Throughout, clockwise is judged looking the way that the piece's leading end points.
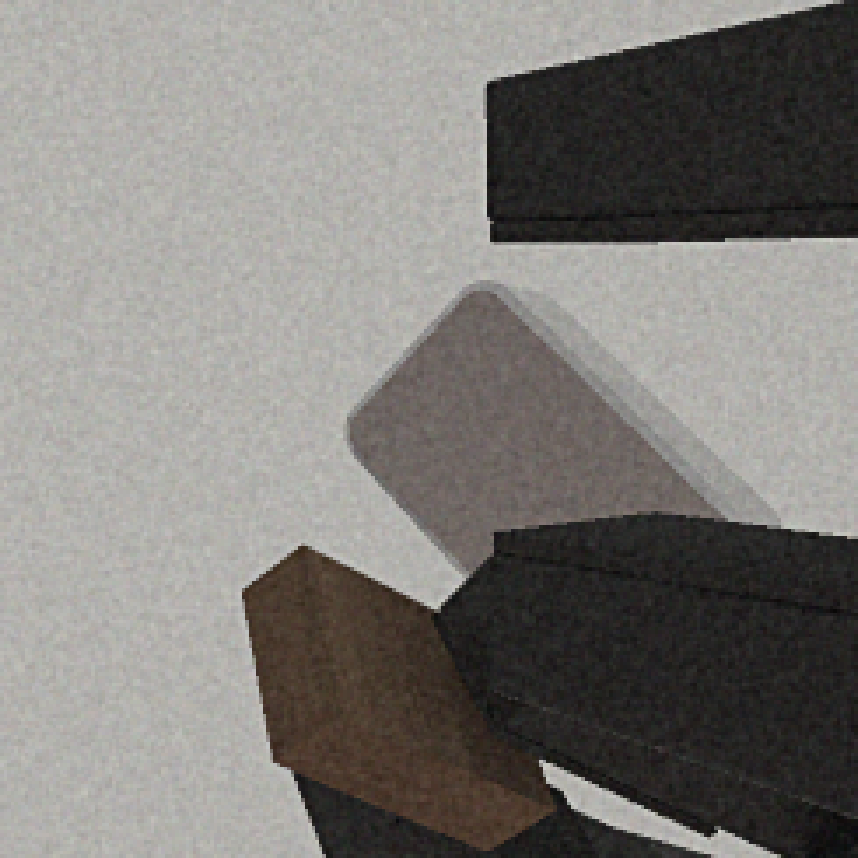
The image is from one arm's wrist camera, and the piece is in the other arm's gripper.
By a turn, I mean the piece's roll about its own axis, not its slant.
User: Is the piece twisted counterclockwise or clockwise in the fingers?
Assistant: counterclockwise

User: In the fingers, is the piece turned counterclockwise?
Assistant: yes
